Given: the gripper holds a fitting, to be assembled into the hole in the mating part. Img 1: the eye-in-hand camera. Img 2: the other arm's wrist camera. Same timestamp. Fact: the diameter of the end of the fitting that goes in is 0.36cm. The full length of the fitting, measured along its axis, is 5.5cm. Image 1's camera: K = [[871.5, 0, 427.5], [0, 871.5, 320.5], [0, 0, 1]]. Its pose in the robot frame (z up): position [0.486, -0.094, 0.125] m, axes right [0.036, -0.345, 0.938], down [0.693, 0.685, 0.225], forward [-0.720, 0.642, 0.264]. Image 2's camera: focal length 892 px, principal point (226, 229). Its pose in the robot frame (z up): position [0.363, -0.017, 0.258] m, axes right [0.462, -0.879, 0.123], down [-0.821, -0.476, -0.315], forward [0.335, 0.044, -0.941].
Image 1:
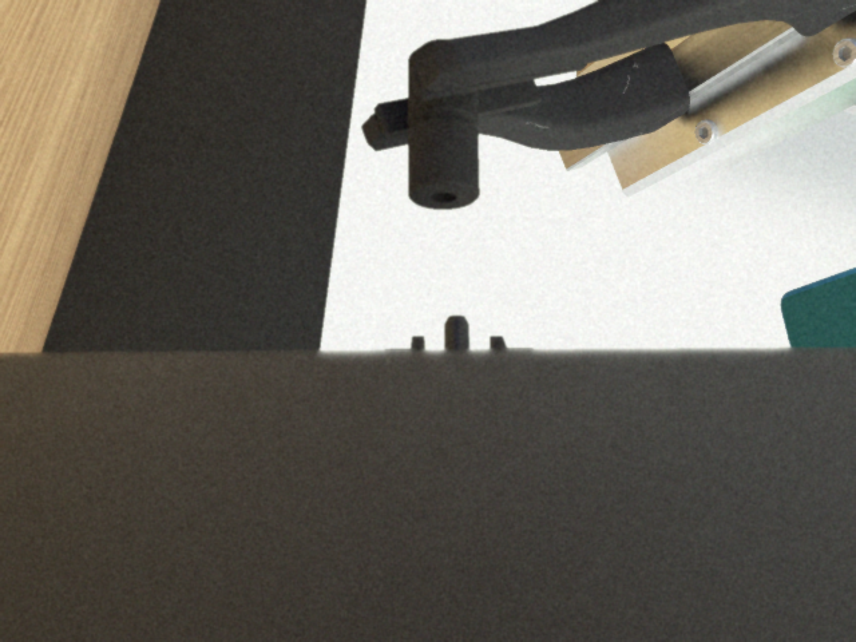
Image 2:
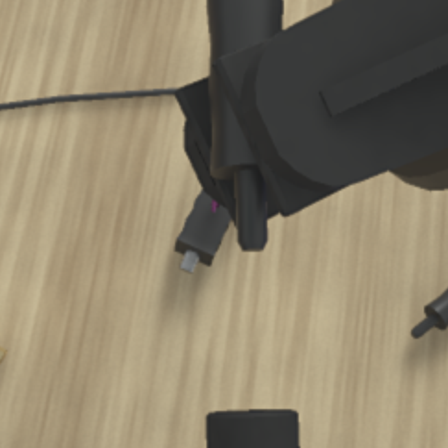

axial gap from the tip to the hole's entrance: 18.0 mm
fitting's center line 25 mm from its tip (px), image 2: (246, 41)
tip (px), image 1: (456, 317)
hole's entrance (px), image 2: (251, 411)
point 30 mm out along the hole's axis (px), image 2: (243, 151)
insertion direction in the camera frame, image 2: [0.03, 0.99, -0.16]
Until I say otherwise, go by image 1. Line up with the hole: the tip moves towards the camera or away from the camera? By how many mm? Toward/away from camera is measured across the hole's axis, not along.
towards, 0.1 mm
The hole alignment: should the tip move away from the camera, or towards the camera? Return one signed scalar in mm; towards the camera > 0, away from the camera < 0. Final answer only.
0.1
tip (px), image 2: (252, 250)
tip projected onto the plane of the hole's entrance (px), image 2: (258, 411)
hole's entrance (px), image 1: (443, 197)
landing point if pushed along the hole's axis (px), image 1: (454, 197)
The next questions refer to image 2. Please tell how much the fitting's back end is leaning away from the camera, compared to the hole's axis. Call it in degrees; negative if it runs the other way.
0.0
